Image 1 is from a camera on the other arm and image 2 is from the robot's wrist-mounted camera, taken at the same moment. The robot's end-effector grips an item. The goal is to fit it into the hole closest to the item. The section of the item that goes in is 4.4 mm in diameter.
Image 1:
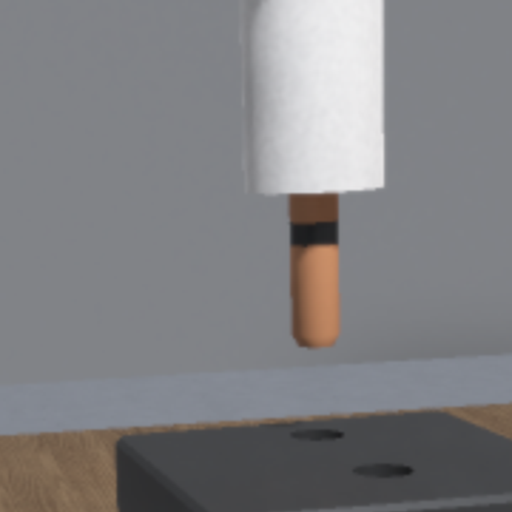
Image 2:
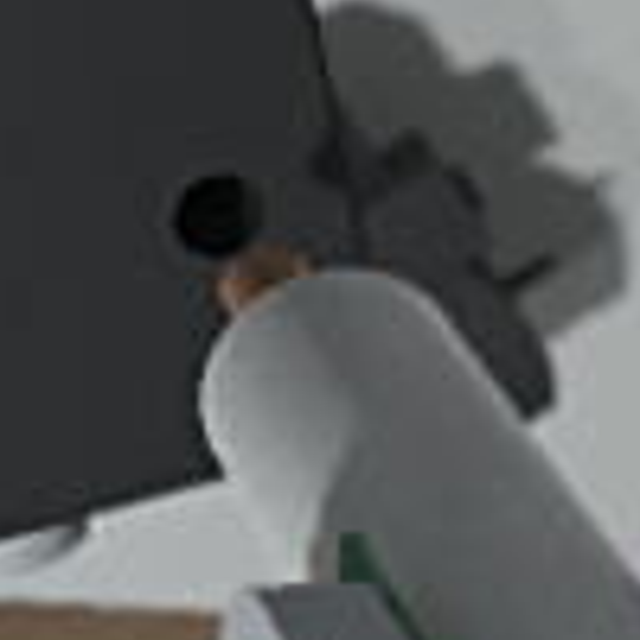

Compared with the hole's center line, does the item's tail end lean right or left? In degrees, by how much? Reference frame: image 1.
0°

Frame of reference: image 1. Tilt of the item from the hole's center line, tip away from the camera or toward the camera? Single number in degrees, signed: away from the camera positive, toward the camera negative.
0
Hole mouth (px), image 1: (317, 434)
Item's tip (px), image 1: (315, 345)
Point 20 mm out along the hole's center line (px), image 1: (313, 220)
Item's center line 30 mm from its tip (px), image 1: (310, 13)
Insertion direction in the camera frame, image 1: [0.06, 0.98, 0.17]
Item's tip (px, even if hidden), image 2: (258, 275)
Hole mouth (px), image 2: (219, 216)
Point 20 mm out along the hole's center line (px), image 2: (316, 365)
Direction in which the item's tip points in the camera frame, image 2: [-0.09, -0.37, 0.93]
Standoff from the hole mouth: 8.5 mm
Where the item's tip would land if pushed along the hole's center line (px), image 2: (219, 216)
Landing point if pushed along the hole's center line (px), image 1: (317, 434)
